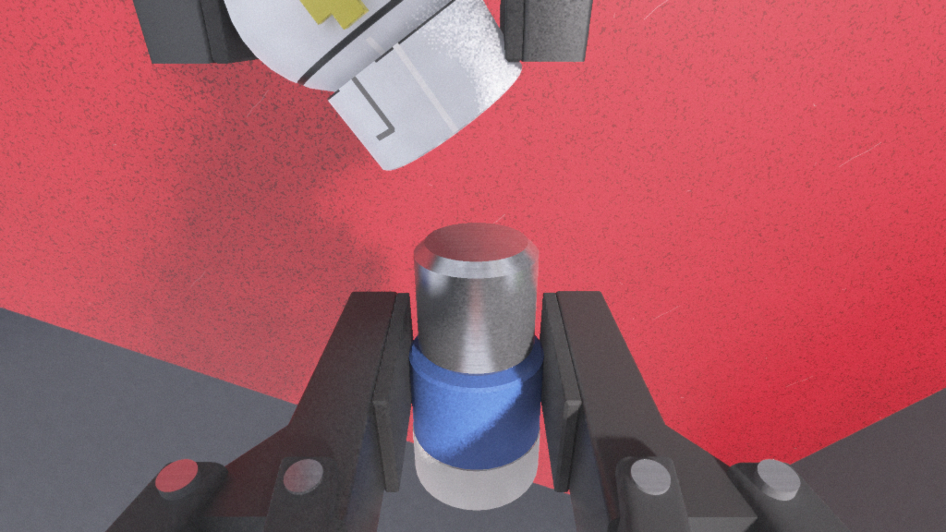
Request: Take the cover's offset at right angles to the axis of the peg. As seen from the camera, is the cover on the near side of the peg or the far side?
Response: far

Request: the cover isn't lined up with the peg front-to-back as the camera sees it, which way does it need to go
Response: forward, toward the camera

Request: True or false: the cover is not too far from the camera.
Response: False

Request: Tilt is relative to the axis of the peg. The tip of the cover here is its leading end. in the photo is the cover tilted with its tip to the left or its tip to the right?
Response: right

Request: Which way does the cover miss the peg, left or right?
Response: left

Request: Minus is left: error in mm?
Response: -4 mm

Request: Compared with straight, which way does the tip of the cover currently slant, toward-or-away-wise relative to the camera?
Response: Away from the camera

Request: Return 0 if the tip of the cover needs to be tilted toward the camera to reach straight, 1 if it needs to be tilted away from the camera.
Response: 0

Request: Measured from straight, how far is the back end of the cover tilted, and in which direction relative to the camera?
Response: 3°, toward the camera
